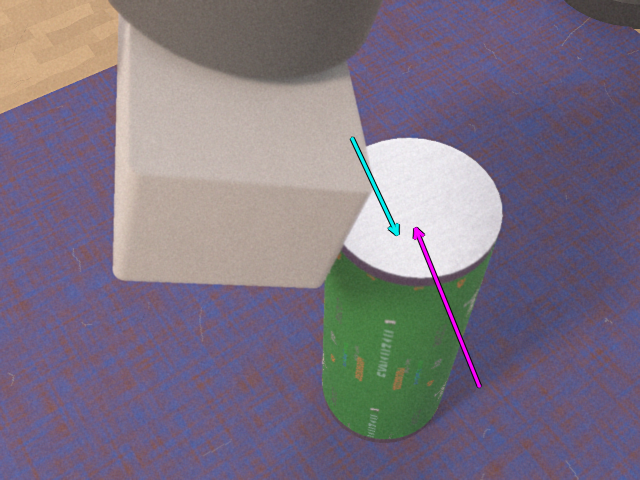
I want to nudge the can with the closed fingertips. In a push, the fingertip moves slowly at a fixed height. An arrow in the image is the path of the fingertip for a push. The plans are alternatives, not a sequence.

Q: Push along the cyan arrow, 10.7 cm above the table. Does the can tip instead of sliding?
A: Yes

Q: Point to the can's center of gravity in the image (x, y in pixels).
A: (394, 311)

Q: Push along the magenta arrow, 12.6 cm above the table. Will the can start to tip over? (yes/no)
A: yes
